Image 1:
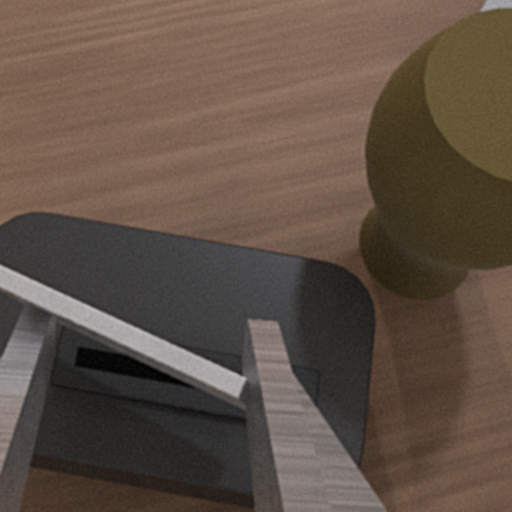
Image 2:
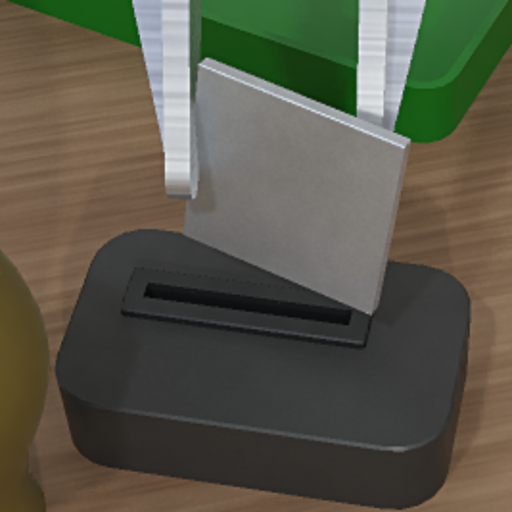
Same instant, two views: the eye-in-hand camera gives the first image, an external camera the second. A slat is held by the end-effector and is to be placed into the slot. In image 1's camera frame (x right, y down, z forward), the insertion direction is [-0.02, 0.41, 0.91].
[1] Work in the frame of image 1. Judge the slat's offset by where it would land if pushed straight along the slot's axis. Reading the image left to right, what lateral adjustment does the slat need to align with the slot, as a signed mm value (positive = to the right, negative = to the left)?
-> +7.6 mm

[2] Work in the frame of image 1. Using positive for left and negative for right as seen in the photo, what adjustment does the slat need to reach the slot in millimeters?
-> -7.6 mm

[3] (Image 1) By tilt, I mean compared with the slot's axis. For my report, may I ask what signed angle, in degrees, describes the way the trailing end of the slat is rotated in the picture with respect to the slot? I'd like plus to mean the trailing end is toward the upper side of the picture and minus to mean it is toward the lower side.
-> -8°

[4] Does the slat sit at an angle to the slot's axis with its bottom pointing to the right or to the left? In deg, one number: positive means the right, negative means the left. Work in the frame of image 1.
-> 9

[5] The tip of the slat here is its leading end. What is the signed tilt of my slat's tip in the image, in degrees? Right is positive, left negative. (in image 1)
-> 9°
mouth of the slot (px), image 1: (185,376)
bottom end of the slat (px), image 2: (279,271)
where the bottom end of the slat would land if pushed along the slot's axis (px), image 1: (148,370)

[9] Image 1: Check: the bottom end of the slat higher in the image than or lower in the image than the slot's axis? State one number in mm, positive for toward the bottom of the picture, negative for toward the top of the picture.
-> -1.2

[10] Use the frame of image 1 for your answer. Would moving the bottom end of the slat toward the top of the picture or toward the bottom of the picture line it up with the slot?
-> down
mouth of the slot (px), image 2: (247,303)
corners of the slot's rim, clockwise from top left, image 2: (147,282), (352,310), (348,325), (142,296)
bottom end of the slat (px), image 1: (149,355)

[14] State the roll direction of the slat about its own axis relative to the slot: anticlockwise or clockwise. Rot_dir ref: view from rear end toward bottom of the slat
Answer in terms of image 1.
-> clockwise

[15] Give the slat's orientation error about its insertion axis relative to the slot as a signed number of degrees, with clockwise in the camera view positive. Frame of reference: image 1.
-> 15°
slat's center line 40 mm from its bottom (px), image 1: (111,329)
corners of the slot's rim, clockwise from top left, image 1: (78,346), (298,386), (295,407), (73,366)
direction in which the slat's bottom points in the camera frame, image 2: [-0.14, 0.69, 0.71]
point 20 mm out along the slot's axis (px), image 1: (190,351)
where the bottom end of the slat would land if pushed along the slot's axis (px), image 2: (282,308)
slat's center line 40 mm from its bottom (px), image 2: (302,114)

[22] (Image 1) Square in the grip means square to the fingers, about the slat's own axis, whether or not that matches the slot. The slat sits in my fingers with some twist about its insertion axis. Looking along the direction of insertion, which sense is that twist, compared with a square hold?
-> Clockwise

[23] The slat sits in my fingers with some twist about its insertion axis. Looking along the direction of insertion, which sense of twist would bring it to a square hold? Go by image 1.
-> Counterclockwise
